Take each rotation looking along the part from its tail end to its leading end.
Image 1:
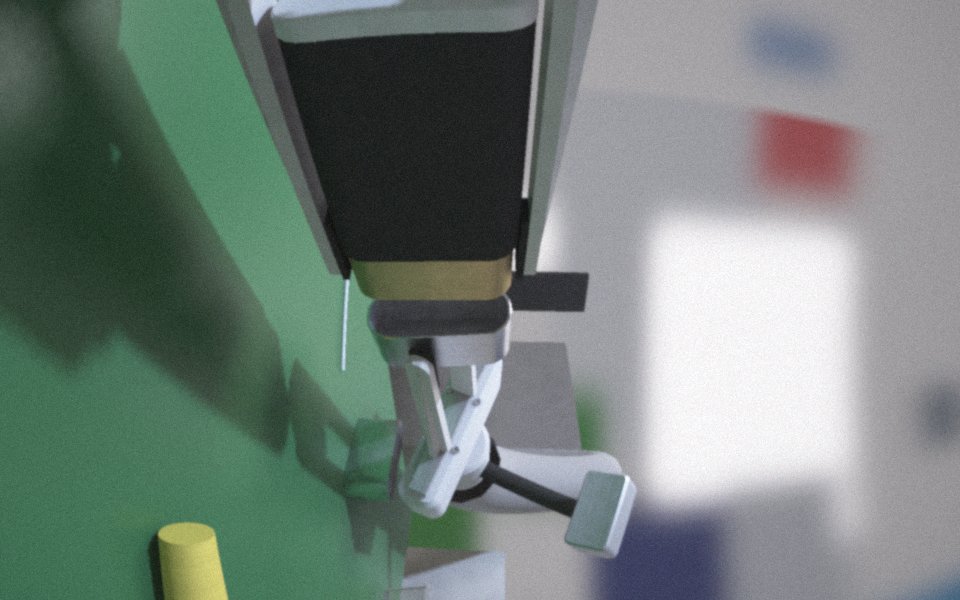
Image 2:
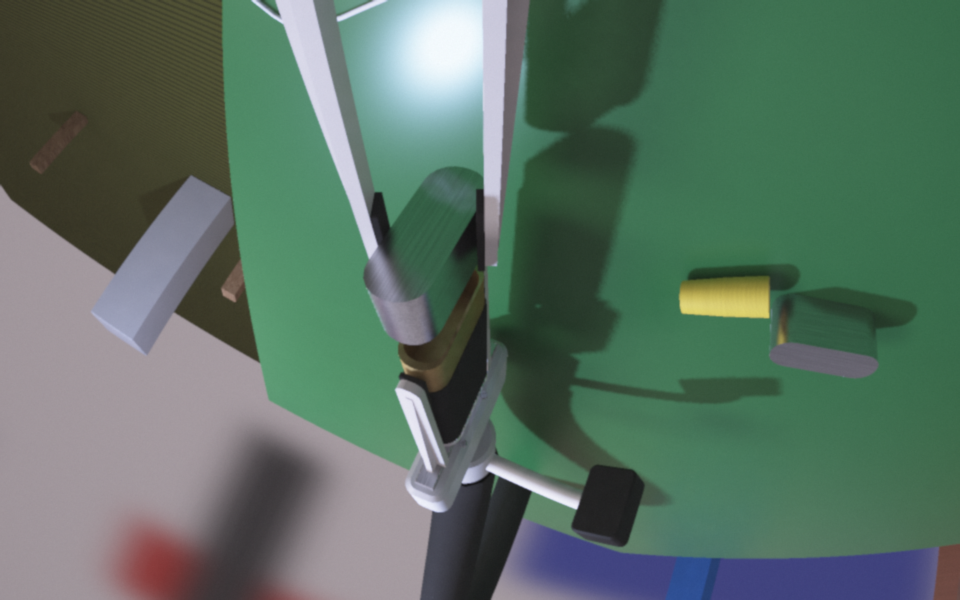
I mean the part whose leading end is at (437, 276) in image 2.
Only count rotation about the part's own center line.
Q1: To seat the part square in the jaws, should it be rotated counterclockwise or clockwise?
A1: counterclockwise
